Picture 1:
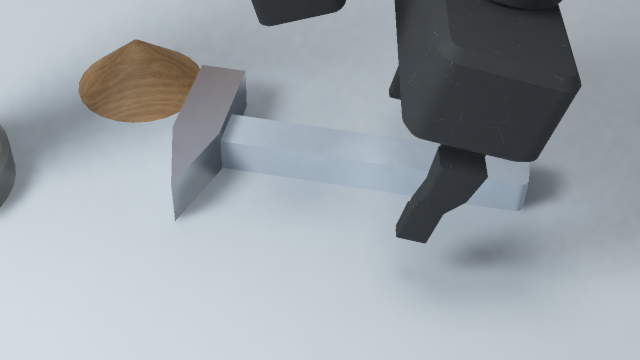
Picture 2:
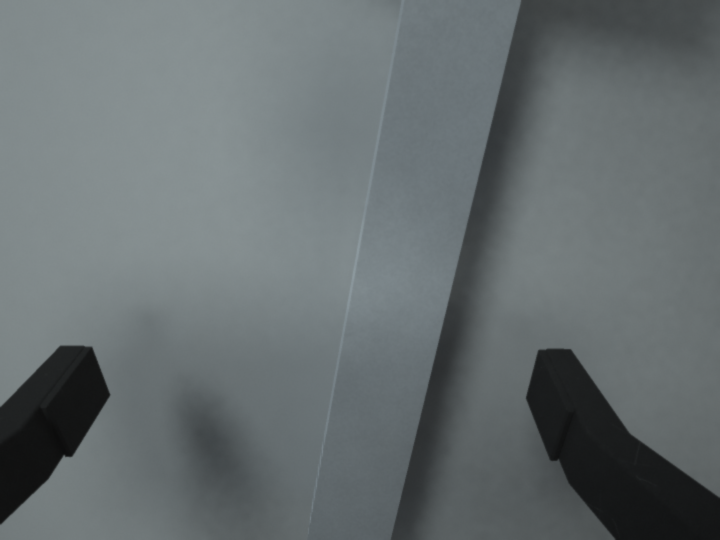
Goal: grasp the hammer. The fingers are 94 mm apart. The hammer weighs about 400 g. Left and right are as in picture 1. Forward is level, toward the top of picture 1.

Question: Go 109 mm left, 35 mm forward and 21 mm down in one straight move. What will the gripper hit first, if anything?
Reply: The hammer
